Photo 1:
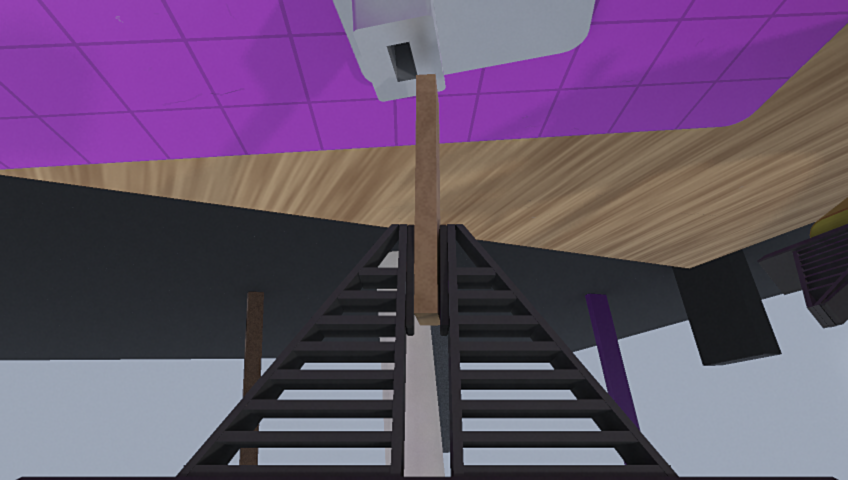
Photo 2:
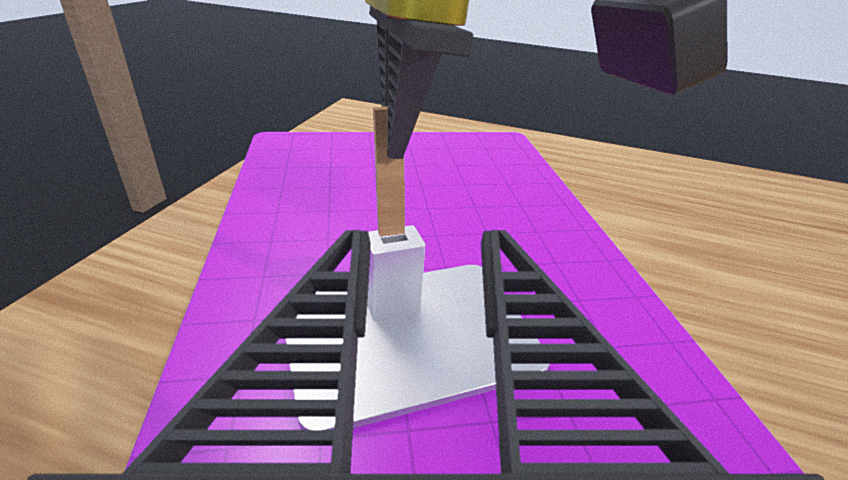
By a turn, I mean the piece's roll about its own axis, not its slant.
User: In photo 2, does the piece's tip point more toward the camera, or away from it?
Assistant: Away

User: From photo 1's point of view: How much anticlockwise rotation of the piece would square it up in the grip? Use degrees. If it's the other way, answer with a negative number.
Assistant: -5

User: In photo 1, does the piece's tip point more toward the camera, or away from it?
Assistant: Away
